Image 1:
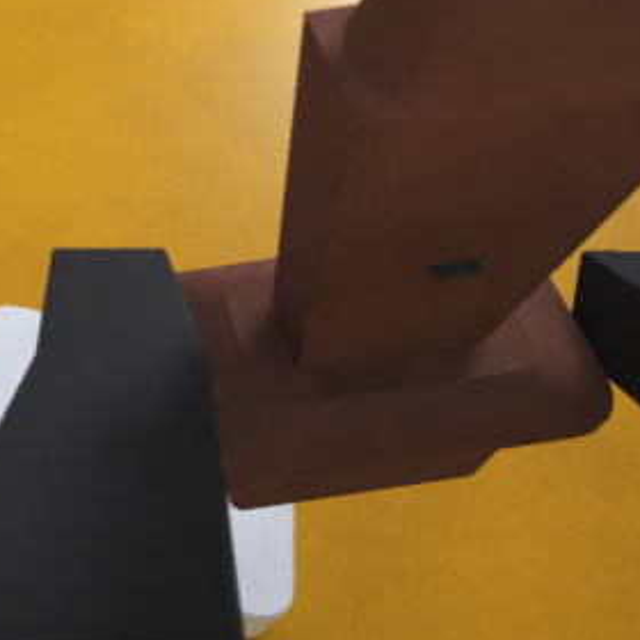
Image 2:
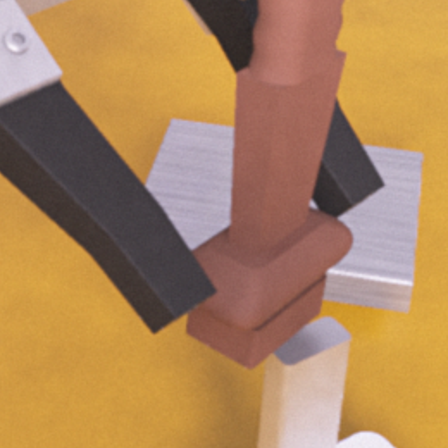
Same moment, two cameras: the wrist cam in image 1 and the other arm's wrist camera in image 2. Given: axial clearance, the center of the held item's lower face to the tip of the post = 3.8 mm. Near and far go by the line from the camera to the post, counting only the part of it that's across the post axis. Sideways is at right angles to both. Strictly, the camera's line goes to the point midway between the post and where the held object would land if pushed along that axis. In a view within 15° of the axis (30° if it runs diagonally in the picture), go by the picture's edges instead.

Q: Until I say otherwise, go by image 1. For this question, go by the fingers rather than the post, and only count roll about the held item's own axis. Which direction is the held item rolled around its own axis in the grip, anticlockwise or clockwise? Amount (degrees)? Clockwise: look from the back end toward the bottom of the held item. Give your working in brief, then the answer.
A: Across its bottom, its midline runs from (209, 431) to (444, 396)
Square in the fingers, that would run from (206, 416) to (450, 410)
So it's rolled about 7° anticlockwise
Answer: Anticlockwise, 7°
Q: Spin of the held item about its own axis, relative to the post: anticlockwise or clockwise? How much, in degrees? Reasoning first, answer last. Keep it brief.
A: Across its bottom, its midline runs from (209, 431) to (444, 396)
Matched to the post, that would run from (205, 393) to (455, 435)
So it's rolled about 19° anticlockwise
Answer: Anticlockwise, 19°
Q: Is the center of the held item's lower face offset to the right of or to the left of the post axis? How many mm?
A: Right, 10.4 mm
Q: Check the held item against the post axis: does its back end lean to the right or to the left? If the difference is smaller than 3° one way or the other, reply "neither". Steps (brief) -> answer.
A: Bottom at (327, 413)
50 mm back along its center line: (491, 92)
If it were straight, that would be at (565, 93)
The difference has a component of 65.7 px to the left
At about 19.48 px/mm, that's 65.7 / 19.48 = 3.4 mm
Its back end leans asin(3.4 / 50) = 4° that way, so its bottom points to the right
Answer: Left
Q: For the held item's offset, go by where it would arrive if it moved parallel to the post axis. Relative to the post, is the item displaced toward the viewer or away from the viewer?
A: Toward the viewer
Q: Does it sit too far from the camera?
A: No.
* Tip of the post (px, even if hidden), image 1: (235, 355)
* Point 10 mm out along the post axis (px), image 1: (254, 313)
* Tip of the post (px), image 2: (308, 340)
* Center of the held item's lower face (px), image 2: (254, 322)
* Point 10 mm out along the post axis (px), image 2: (313, 300)
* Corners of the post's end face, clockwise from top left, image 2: (263, 344), (329, 314), (354, 337), (287, 368)
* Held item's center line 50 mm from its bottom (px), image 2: (289, 87)
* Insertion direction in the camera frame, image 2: [-0.04, 0.85, 0.53]
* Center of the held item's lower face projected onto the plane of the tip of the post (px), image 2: (252, 337)
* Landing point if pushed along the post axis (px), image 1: (317, 427)
